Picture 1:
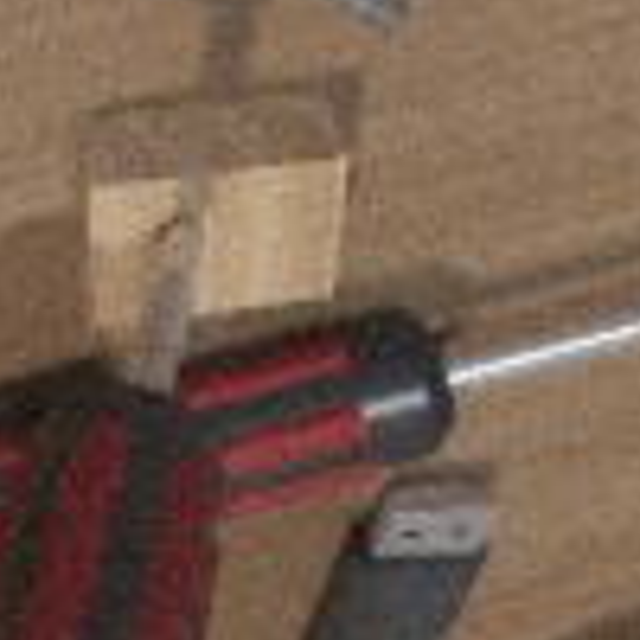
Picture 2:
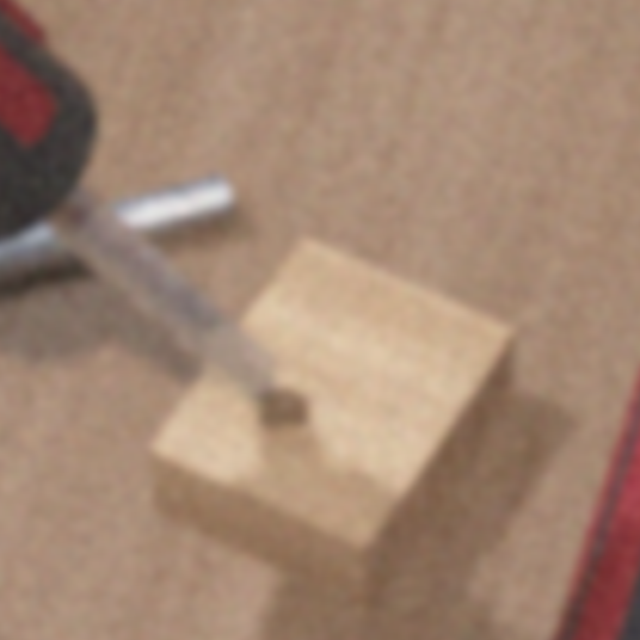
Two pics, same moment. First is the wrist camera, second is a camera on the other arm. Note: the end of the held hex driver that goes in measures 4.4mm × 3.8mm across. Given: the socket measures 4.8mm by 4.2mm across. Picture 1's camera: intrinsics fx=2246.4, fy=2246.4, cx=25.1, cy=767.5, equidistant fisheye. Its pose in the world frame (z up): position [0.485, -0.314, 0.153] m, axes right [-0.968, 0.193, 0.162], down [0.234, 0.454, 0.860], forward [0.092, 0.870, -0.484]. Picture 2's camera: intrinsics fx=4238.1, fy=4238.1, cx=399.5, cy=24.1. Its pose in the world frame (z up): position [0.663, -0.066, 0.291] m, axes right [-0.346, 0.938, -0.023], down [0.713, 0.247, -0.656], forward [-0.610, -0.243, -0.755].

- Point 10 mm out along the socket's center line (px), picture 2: [280, 337]
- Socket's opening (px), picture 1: [178, 233]
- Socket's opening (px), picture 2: [285, 410]

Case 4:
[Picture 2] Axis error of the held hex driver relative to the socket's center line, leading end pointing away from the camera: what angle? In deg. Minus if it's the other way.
5.2
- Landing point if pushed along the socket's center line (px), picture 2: [259, 398]
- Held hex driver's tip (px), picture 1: [185, 238]
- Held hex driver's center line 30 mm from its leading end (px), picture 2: [67, 207]
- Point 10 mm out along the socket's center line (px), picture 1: [200, 310]
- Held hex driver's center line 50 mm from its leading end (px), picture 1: [106, 547]
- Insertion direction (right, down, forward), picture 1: [-0.16, -0.86, 0.48]

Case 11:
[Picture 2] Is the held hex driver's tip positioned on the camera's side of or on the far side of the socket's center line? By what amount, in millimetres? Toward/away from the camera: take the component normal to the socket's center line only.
Far side, 1.4 mm

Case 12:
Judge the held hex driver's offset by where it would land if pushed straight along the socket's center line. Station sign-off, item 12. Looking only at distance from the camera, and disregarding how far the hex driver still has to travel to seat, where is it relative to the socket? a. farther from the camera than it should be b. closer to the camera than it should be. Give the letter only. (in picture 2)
a
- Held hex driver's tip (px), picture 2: [257, 376]

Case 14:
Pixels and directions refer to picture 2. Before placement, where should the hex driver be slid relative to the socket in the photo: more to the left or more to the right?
It should be slid more to the right.

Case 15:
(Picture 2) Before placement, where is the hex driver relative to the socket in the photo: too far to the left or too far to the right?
It's too far to the left.
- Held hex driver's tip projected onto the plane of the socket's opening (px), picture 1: [179, 215]

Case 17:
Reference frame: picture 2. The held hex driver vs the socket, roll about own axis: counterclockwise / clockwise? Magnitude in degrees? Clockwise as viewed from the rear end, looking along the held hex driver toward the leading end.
Unclear from this view: somewhere between 21.0 degrees clockwise and 12.0 degrees counterclockwise. A closer look or another angle would help.

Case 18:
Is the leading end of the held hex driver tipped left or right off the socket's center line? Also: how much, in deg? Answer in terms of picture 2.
Right, 26.4 degrees

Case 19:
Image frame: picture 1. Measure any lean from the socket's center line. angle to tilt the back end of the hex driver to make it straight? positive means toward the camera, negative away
-23.0°
